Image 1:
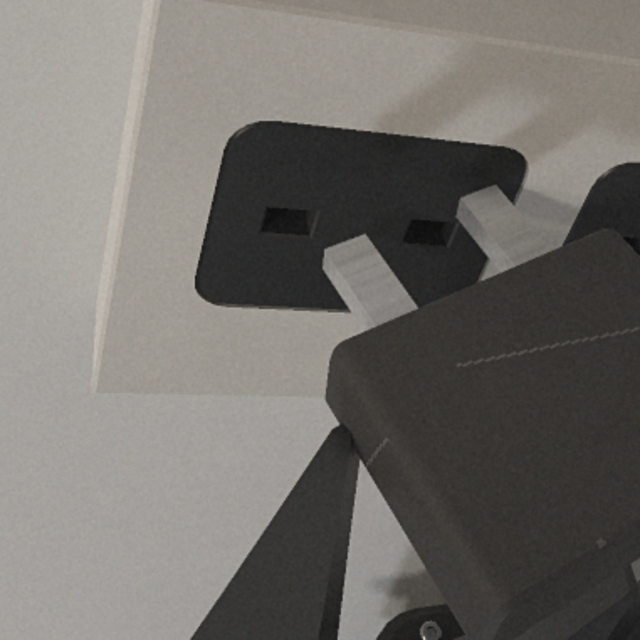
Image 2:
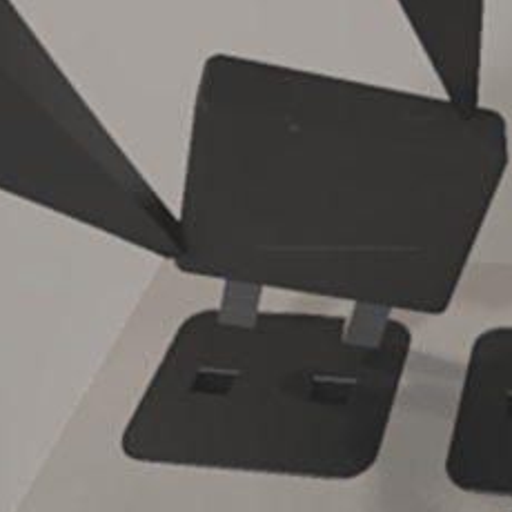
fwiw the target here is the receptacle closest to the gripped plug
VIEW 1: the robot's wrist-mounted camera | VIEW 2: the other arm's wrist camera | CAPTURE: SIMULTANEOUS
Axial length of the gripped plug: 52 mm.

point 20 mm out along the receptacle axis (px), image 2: (245, 303)

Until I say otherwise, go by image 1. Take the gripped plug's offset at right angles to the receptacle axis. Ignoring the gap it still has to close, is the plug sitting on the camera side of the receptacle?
Yes

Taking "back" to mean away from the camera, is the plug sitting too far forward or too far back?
too far forward
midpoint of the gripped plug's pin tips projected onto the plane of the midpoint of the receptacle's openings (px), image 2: (306, 354)
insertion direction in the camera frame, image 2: [0.11, 0.78, 0.62]

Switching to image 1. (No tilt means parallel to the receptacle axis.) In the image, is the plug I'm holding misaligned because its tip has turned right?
No

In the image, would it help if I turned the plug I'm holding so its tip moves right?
Yes

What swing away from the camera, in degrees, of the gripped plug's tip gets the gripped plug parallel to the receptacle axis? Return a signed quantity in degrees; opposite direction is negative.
11
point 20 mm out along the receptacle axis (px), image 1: (384, 331)

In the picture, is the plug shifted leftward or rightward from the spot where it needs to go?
It's shifted rightward.

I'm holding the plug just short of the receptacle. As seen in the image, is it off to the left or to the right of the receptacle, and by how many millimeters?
To the right, 7.2 mm
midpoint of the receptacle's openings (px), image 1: (361, 229)
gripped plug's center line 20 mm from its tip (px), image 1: (489, 327)
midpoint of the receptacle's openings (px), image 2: (271, 385)
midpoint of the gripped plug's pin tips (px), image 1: (410, 222)
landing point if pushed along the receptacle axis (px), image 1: (401, 191)

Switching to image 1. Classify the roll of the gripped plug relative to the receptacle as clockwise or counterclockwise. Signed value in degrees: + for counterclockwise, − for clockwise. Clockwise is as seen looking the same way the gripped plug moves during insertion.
12

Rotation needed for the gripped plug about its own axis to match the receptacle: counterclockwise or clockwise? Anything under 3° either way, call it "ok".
clockwise
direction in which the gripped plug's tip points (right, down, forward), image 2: [-0.26, 0.69, 0.67]

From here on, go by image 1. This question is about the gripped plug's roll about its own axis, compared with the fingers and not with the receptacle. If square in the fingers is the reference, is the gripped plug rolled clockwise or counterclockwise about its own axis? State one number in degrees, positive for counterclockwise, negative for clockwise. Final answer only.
-16
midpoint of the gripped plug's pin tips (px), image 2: (299, 328)

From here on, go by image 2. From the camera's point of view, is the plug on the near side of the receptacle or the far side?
The far side.

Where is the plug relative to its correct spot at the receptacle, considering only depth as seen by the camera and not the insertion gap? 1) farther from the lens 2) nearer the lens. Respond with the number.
1
